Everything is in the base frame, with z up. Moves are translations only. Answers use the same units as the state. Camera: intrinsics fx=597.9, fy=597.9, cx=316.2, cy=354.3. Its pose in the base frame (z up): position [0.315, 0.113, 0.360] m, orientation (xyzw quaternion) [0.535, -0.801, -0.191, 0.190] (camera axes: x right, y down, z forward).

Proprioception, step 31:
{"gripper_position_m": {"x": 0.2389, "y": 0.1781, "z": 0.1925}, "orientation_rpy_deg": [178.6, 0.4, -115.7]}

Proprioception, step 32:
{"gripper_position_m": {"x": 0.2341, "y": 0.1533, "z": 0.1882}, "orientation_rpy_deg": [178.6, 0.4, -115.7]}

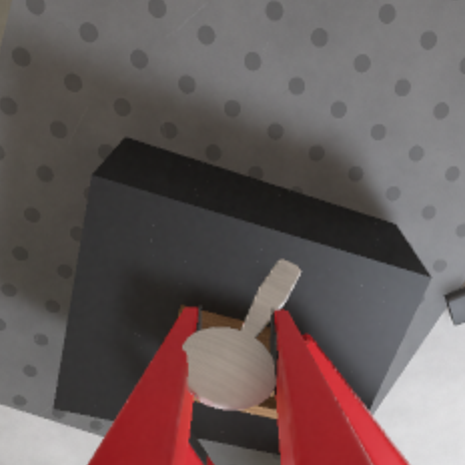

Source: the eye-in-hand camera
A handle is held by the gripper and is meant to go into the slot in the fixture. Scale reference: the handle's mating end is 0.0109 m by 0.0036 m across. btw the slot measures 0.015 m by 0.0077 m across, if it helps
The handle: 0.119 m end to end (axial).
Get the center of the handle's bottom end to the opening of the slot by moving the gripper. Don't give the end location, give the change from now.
{"x": -0.0607, "y": 0.0367, "z": -0.0010}
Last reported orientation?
[178.6, 0.4, -115.7]
